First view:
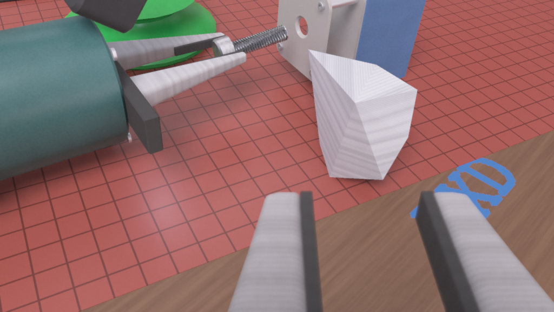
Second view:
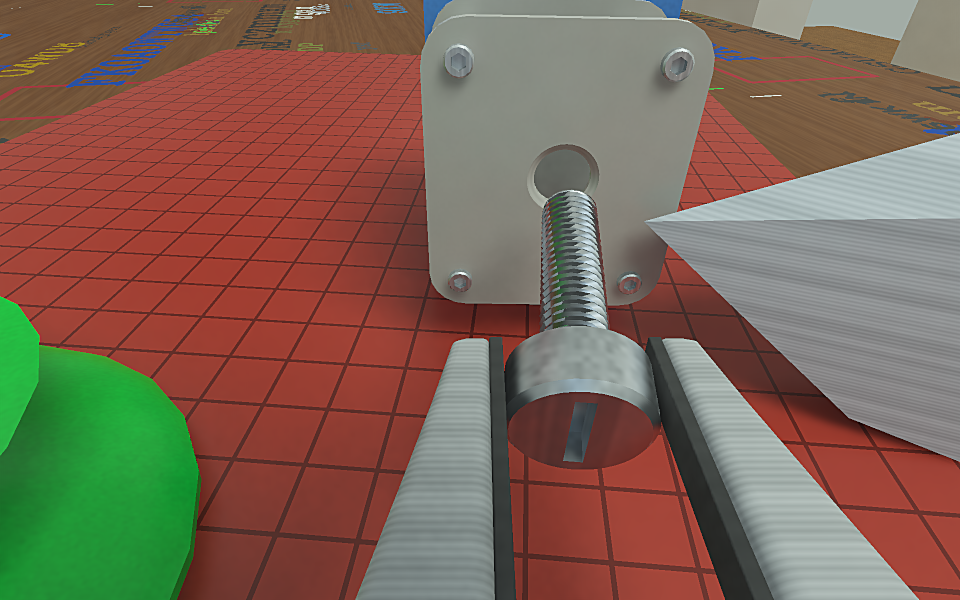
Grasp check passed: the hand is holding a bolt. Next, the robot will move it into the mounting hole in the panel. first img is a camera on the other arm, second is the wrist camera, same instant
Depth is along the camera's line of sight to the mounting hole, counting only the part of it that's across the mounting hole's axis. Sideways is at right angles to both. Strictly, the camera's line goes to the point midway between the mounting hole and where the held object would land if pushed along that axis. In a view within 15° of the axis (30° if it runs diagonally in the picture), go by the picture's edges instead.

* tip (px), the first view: (284, 32)
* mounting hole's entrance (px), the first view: (301, 27)
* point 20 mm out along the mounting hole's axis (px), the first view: (268, 35)
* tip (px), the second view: (569, 211)
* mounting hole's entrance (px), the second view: (562, 179)
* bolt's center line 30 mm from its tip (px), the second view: (576, 376)
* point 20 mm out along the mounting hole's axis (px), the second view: (582, 241)
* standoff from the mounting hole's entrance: 10.0 mm
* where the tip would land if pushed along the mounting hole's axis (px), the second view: (560, 183)
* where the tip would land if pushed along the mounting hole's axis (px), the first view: (301, 28)
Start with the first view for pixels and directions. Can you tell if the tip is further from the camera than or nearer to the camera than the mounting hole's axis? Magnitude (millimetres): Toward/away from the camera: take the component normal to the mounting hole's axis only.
further, 0.6 mm
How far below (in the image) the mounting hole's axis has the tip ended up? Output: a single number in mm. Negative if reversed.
0.4
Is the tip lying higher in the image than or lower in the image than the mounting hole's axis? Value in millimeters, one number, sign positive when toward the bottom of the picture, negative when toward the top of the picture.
0.4
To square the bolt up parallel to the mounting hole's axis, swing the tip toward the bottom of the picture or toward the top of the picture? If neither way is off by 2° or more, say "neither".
down
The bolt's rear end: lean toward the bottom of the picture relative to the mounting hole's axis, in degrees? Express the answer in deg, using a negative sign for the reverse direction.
4
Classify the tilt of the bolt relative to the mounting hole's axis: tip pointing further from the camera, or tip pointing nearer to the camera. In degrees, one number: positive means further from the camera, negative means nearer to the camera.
-9
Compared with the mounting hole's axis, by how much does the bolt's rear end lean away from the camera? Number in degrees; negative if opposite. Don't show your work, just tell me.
9
